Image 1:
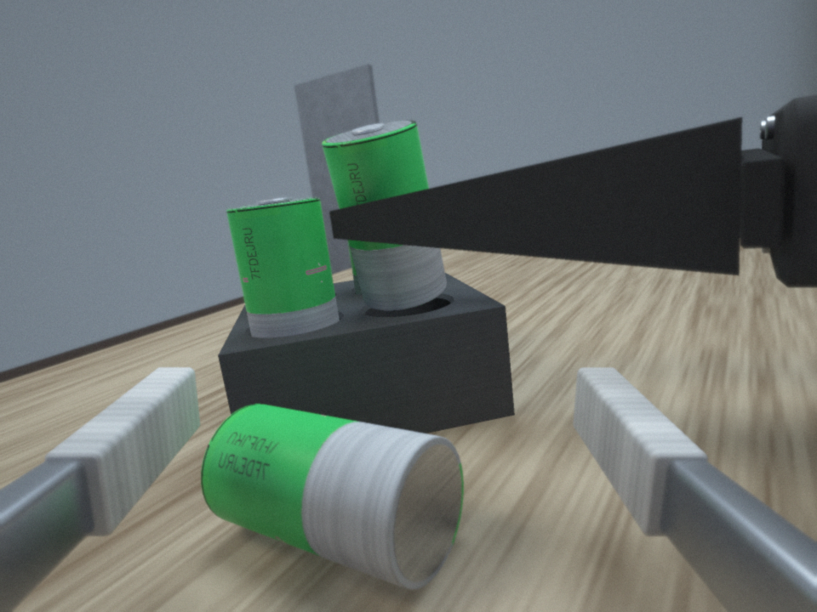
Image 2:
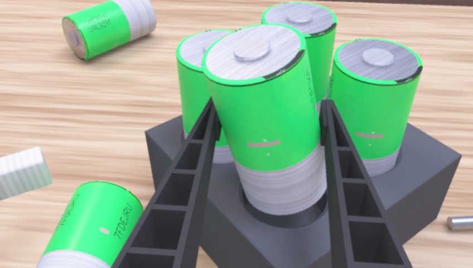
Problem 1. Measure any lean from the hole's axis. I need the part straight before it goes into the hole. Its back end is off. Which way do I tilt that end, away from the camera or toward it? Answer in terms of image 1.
Away from the camera.
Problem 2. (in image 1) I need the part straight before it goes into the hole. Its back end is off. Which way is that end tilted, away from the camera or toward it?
Toward the camera.
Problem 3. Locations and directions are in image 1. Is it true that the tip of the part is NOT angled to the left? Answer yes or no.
yes
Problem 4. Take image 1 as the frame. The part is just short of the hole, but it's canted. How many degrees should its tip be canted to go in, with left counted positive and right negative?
+5°
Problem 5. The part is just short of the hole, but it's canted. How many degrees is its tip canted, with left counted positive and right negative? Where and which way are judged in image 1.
-5°
